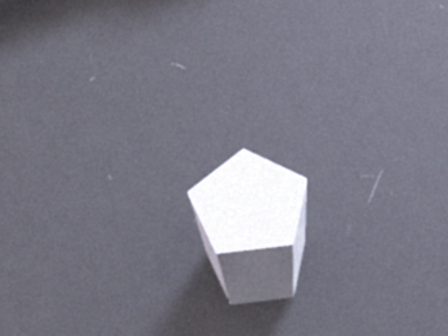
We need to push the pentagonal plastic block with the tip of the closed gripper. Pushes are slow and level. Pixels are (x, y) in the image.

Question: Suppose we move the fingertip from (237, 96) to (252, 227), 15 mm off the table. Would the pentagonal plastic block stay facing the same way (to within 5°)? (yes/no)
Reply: yes
